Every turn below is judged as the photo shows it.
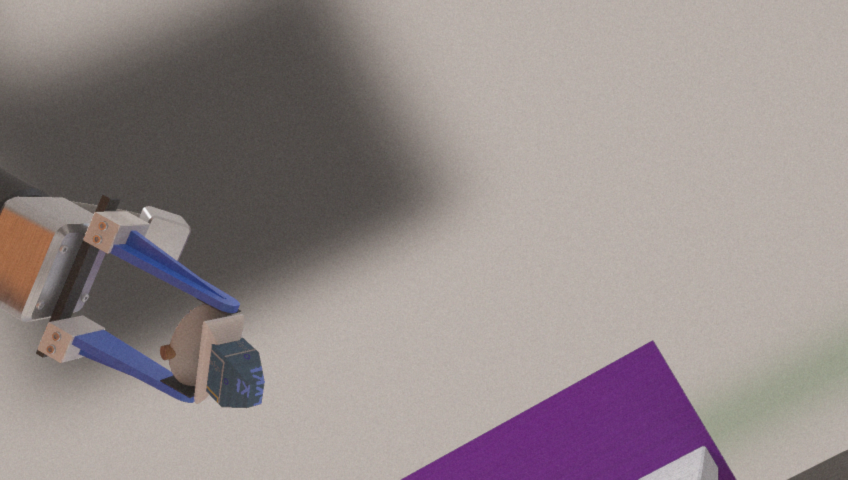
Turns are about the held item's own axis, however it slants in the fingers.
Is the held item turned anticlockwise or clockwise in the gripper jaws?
anticlockwise

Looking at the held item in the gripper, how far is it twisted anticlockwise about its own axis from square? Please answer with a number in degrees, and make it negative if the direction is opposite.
19.2
